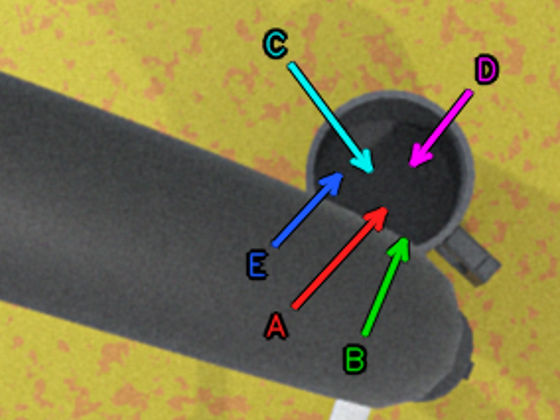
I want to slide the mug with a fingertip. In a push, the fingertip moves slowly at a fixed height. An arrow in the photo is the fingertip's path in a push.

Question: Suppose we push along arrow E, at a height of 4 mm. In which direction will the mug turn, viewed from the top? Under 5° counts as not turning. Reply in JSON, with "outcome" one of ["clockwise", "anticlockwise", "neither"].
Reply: {"outcome": "clockwise"}
